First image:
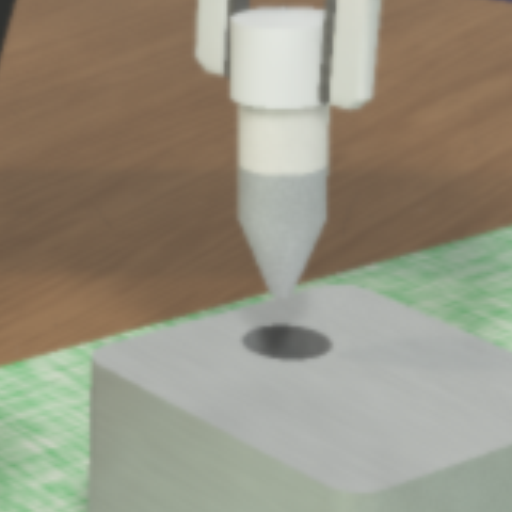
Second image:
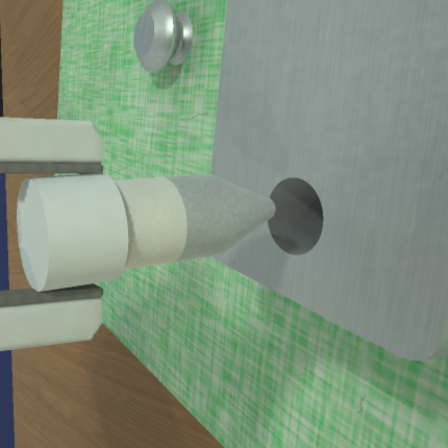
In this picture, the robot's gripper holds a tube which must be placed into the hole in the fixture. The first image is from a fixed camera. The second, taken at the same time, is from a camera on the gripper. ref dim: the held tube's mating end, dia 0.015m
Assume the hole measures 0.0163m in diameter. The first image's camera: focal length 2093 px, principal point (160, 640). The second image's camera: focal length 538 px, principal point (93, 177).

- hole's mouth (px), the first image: (287, 342)
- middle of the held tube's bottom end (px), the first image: (281, 294)
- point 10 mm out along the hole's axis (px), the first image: (290, 289)
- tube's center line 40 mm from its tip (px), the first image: (284, 62)
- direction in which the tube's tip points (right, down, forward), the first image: [0.01, 0.89, 0.46]
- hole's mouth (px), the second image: (293, 216)
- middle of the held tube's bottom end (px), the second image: (268, 208)
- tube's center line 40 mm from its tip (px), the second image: (73, 229)
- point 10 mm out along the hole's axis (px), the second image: (254, 217)
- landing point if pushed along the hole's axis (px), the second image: (313, 206)
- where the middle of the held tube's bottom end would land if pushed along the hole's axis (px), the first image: (277, 354)
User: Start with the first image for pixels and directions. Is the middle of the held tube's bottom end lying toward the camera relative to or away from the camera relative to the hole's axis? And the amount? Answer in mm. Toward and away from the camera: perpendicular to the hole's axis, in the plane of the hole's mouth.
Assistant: toward, 5.9 mm
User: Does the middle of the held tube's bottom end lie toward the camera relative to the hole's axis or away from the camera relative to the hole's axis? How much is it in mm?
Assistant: toward, 5.9 mm
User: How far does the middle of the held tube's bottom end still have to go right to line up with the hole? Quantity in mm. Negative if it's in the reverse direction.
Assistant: 1.6
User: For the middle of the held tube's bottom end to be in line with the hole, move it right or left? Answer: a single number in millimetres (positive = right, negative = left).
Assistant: 1.6
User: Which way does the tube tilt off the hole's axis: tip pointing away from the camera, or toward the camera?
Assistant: toward
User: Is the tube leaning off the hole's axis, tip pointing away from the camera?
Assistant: no
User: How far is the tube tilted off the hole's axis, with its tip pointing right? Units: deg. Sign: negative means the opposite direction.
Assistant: 3
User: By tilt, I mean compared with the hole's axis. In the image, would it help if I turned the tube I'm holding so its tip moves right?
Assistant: No
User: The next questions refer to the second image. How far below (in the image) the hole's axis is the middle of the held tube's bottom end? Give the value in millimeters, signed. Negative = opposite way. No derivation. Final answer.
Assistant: -1.8
